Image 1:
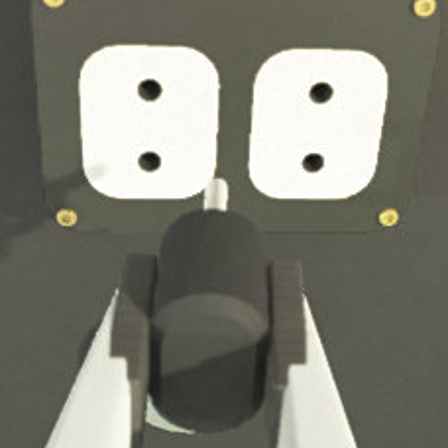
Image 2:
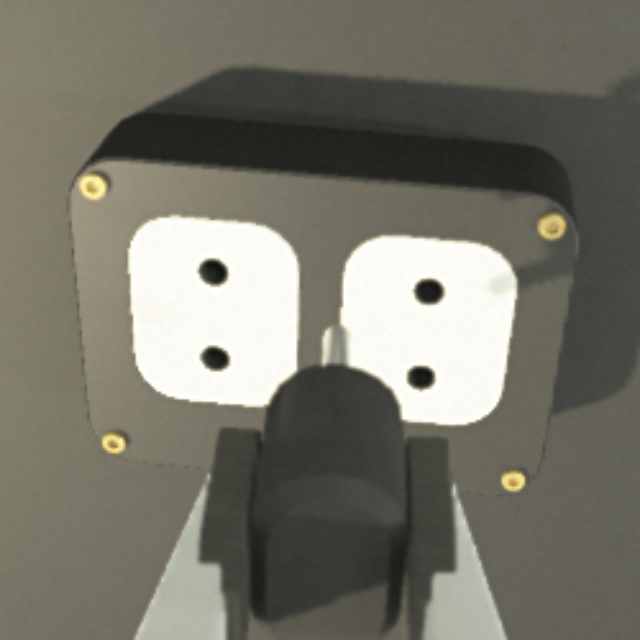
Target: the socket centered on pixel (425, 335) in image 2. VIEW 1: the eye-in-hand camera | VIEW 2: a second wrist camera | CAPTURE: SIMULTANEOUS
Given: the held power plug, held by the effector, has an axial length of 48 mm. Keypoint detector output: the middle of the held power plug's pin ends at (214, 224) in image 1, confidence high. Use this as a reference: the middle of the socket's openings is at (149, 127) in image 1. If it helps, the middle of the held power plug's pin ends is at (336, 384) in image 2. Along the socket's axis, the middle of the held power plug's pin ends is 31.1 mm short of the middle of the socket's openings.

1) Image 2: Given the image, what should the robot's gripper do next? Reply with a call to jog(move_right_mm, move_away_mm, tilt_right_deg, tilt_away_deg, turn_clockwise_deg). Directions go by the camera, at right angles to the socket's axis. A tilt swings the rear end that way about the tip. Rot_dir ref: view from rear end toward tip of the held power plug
jog(14.3, 6.5, -5, 0, 0)
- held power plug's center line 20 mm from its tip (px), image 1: (212, 279)
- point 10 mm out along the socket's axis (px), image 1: (149, 146)
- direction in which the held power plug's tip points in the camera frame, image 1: [-0.01, -0.54, 0.84]
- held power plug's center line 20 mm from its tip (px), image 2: (332, 456)
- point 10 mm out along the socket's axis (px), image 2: (422, 363)
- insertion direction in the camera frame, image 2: [0.08, -0.54, 0.84]
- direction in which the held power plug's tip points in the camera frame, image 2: [-0.01, -0.54, 0.84]
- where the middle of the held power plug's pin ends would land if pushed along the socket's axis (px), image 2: (354, 295)
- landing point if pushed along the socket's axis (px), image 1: (206, 154)
